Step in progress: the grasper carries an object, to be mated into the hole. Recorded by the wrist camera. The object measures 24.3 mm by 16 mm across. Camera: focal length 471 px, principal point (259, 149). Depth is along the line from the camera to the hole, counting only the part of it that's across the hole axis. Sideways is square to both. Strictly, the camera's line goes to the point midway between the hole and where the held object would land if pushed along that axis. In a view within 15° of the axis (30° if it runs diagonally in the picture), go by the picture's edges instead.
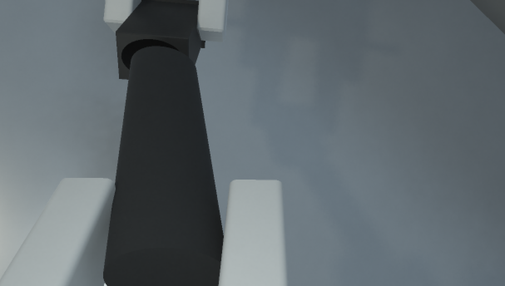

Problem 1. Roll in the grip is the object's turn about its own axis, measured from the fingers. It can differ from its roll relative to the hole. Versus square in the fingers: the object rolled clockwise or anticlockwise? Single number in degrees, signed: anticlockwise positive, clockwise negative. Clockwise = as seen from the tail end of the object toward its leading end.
-18.4
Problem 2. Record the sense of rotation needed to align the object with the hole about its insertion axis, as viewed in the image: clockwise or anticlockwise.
anticlockwise
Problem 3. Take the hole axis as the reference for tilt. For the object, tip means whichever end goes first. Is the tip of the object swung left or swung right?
It's swung left.
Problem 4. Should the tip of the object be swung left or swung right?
It should be swung right.
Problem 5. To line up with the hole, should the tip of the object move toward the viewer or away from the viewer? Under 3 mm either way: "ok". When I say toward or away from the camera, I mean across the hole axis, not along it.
Away
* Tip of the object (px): (164, 67)
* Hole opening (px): (152, 59)
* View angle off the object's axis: 22.9°
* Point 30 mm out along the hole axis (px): (134, 91)
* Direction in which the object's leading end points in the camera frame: [-0.18, -0.54, 0.82]
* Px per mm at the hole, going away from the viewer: 2.3
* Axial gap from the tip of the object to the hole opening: 10.8 mm
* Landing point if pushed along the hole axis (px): (169, 57)
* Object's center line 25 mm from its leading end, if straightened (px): (150, 96)
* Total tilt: 10.7°
